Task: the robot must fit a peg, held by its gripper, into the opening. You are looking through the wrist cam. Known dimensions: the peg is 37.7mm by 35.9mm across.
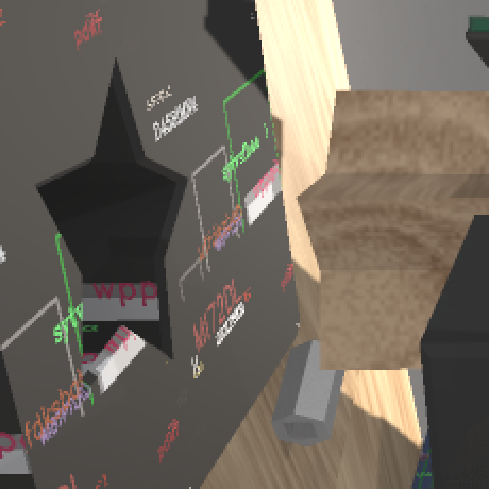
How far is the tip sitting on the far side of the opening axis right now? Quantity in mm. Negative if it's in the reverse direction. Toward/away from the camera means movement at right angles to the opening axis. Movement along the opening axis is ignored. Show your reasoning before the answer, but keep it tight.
Tip at x=340, y=238, opening at x=124, y=236
Gap along the axis ≈ 28.2 mm
Pushed straight in, it lands at x=122, y=238
Its miss has a component of 2.8 px nearer to the camera
Scale that way ≈ 3.36 px/mm
Offset = 2.8 / 3.36 = 0.8 mm
Answer: -0.8
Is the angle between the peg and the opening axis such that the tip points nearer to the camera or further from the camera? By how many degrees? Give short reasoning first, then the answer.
If it were straight, the peg would be seen about 75° from end-on
It's seen about 75° from end-on
Its back end leans 75 - 75 = 0°
Answer: 0°
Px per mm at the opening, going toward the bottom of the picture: 7.5
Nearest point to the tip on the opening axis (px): x=342, y=235
